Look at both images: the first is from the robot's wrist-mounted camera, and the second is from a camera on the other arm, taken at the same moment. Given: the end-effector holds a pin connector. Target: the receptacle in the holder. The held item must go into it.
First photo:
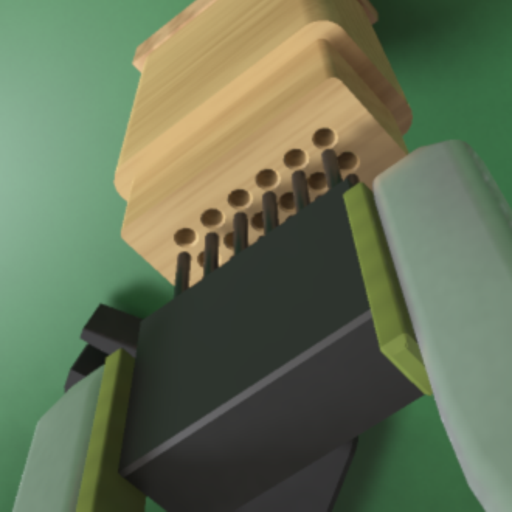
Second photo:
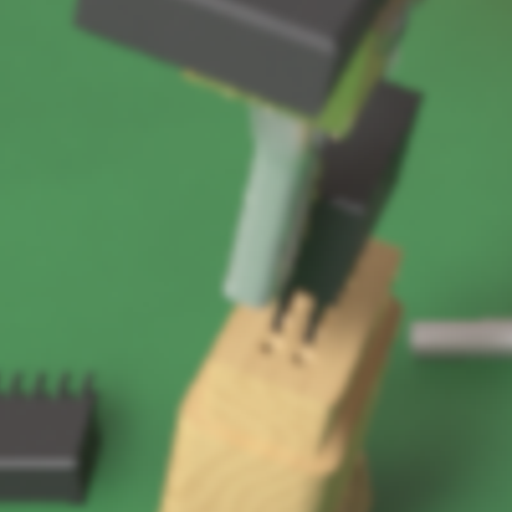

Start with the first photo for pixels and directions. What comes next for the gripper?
It's lined up and straight, so slide it straight in.
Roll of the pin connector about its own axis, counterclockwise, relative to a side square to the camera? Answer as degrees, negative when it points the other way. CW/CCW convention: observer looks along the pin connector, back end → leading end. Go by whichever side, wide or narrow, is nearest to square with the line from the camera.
36
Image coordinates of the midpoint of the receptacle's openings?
(265, 200)
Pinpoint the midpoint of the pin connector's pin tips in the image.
(266, 219)
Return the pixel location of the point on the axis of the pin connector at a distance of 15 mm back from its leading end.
(276, 358)
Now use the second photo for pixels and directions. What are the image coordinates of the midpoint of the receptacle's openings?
(312, 302)
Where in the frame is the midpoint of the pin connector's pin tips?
(317, 284)
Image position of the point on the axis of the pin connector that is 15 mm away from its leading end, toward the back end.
(347, 176)
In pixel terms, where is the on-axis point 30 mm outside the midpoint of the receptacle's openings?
(374, 79)
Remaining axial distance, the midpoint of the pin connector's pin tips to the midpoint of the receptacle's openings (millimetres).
2.7 mm
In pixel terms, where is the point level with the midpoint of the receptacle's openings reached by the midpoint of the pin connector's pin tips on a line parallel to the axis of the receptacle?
(312, 302)
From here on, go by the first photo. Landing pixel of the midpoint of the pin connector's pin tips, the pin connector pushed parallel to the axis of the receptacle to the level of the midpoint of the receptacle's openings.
(265, 200)
